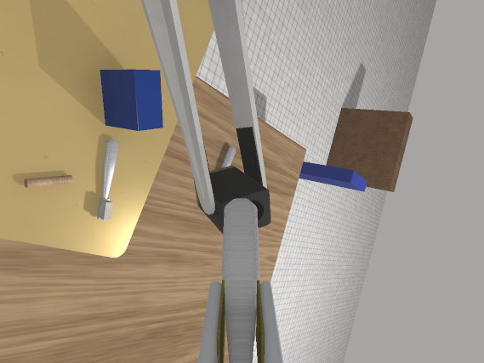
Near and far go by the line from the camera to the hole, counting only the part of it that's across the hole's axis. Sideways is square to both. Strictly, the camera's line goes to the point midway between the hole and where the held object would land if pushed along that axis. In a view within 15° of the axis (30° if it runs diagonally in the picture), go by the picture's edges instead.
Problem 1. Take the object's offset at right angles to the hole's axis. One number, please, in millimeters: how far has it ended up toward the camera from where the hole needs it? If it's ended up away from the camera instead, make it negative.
+11 mm
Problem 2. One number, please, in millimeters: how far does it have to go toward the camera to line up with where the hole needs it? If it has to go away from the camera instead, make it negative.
-11 mm
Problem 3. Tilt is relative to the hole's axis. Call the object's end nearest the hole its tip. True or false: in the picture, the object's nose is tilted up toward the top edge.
True
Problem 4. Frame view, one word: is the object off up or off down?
up
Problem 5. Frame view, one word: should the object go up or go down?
down
